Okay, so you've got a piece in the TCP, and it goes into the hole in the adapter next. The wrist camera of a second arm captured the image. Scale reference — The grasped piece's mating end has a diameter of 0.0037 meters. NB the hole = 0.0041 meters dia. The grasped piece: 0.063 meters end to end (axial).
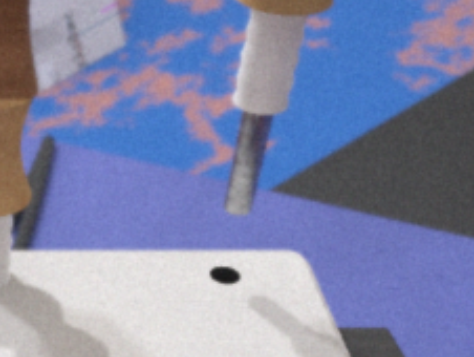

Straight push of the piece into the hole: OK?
Yes. It's lined up and straight, so slide it straight in.
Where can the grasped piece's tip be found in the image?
(237, 208)
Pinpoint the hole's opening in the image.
(225, 275)
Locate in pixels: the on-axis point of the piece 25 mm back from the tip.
(278, 15)
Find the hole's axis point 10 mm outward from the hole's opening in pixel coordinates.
(238, 211)
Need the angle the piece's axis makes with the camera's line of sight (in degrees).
59°
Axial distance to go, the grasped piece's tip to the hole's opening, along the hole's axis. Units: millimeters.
10 mm
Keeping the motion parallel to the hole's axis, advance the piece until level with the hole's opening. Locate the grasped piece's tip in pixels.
(223, 274)
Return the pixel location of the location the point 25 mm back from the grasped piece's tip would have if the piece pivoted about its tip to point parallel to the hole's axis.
(277, 15)
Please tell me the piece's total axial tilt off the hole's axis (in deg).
0°
